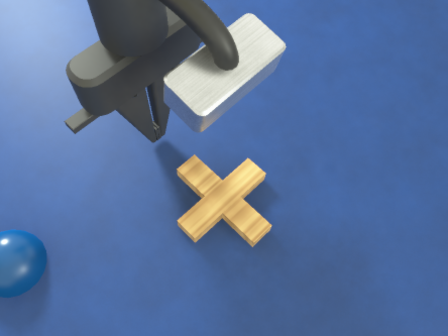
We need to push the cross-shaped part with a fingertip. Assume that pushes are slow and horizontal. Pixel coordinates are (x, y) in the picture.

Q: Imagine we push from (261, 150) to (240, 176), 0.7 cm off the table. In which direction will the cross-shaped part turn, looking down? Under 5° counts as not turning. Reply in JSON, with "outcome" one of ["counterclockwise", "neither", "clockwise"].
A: {"outcome": "neither"}
